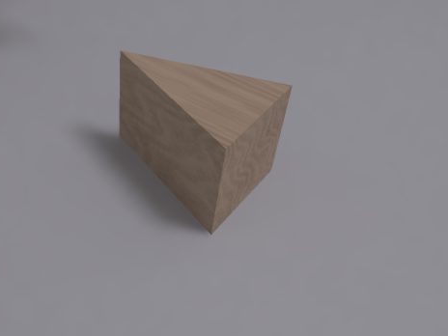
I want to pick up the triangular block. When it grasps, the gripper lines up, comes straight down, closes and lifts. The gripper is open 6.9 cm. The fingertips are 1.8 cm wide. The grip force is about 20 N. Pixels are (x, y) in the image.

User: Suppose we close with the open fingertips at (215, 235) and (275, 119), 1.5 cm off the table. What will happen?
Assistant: It's held firmly, and lifts cleanly.
